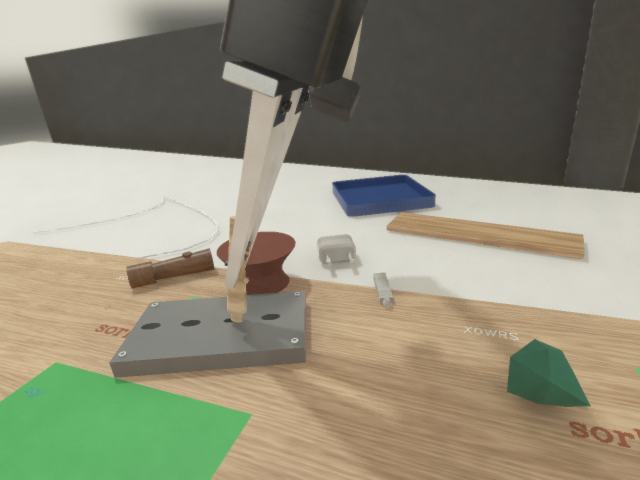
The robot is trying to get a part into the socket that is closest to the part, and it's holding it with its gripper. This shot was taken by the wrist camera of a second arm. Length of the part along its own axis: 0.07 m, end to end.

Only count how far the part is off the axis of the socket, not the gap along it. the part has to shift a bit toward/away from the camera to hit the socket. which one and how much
away, 3.3 mm

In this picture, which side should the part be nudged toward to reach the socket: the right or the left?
It should be nudged toward the left.

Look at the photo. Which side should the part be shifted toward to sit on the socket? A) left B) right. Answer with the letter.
A

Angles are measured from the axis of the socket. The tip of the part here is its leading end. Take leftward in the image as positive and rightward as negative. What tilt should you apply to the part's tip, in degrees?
-8°
